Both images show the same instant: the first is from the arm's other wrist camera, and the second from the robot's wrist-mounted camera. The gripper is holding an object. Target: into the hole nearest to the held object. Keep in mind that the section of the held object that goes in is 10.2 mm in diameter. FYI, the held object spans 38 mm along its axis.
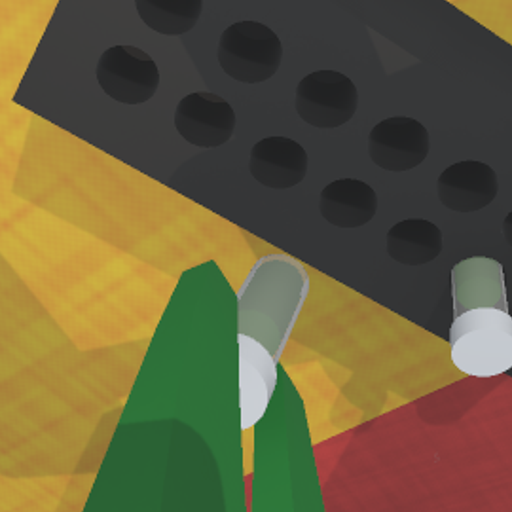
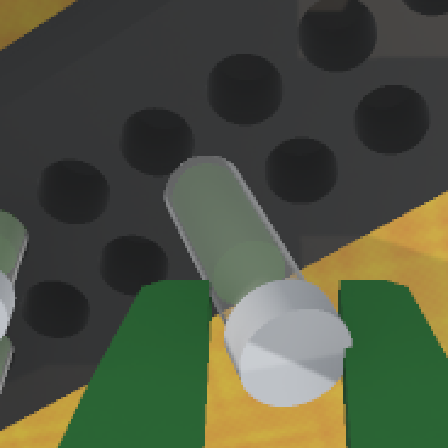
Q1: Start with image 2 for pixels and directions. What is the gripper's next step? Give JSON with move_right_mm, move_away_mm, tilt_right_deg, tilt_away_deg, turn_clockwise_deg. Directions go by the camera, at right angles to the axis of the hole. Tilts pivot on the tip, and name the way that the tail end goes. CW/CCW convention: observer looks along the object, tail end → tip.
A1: {"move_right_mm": 5.0, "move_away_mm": -1.2, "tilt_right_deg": -17, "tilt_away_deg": 1, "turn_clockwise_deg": 0}
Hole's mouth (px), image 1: (278, 163)
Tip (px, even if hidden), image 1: (280, 280)
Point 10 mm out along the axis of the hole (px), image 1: (273, 193)
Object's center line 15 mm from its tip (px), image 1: (260, 317)
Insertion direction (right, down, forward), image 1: [0.11, -0.68, 0.72]
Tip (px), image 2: (201, 188)
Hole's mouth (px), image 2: (244, 89)
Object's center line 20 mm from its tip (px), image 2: (245, 267)
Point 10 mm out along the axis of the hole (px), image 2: (243, 118)
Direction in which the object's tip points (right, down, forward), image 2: [-0.30, -0.53, 0.79]
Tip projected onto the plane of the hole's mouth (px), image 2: (210, 94)
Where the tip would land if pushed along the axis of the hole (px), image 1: (293, 183)
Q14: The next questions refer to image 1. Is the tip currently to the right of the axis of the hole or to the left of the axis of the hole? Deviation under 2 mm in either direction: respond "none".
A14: Right
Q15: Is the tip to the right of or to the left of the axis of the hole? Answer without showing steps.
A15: Right
